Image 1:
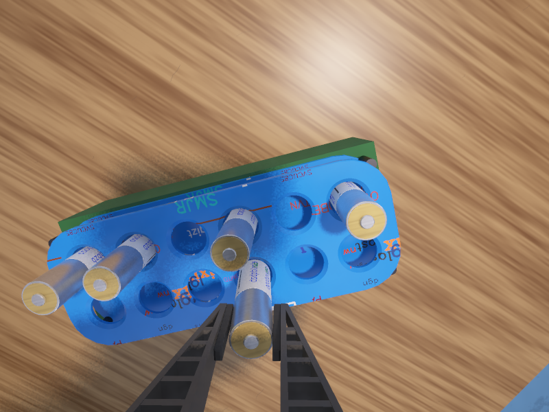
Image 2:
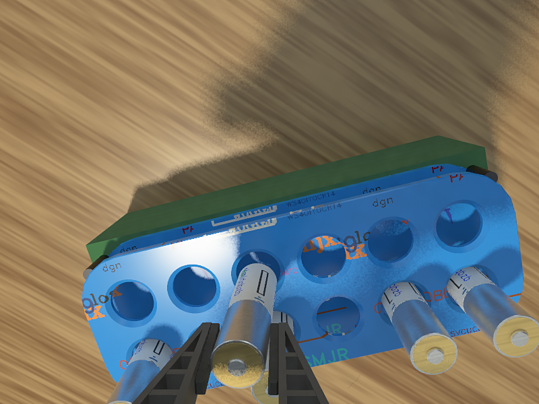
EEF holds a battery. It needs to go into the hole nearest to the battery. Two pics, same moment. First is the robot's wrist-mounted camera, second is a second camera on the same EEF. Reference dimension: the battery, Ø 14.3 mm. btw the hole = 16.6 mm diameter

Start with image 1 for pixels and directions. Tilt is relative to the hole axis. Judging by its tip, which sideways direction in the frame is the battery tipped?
Left
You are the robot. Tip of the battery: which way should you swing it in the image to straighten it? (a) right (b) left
a
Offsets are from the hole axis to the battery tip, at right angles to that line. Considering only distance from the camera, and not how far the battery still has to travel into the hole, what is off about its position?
It is too close to the camera
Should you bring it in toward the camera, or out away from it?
Out away from it
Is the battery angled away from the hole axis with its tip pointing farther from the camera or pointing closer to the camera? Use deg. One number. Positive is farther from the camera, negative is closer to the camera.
1
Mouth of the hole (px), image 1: [254, 276]
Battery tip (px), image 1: [254, 273]
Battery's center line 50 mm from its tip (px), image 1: [251, 340]
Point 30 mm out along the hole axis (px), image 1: [248, 311]
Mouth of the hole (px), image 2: [258, 274]
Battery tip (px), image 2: [257, 281]
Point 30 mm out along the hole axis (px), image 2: [253, 314]
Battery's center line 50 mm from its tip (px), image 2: [237, 365]
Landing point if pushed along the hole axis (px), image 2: [257, 279]
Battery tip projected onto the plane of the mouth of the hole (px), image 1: [254, 272]
